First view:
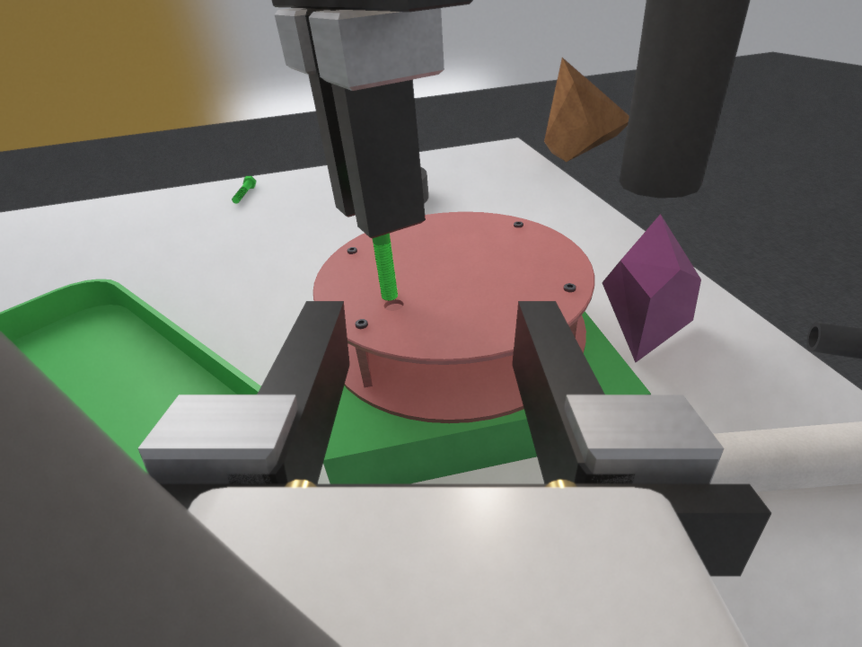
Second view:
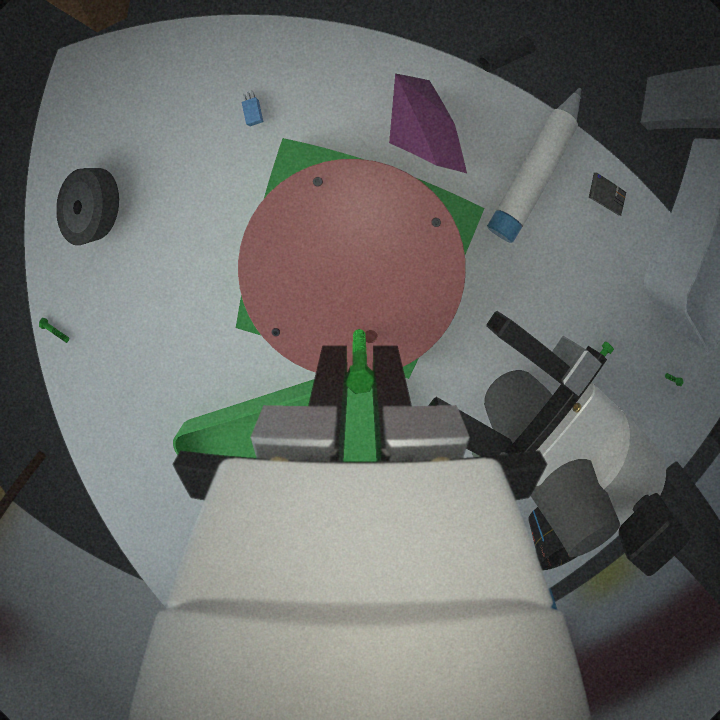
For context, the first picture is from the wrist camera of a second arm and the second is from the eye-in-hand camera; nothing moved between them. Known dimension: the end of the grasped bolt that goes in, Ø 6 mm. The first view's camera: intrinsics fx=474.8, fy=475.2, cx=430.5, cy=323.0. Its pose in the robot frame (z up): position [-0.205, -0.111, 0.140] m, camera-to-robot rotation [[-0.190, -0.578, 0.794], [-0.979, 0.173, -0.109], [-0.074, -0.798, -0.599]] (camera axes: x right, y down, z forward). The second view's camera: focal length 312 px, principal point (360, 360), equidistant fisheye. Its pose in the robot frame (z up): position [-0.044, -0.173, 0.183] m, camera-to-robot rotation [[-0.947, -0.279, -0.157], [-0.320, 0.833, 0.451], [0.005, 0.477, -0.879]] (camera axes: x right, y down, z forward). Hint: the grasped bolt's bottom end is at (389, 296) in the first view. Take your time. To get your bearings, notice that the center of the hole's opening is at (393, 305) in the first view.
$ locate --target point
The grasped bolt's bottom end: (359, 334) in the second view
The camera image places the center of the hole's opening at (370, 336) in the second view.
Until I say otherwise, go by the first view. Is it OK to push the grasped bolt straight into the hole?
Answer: Not yet. Shift the grasped bolt 1 mm to the right and 5 mm nearer to the camera. Then slide it straight in.
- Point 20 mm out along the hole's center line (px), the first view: (386, 253)
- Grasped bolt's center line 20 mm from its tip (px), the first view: (382, 245)
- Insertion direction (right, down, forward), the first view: [0.07, 0.80, 0.60]
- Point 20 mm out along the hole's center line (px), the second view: (372, 356)
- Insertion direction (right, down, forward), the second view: [0.00, -0.48, 0.88]
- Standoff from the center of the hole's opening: 0 mm
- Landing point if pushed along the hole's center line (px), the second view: (359, 334)
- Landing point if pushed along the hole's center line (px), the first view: (389, 296)
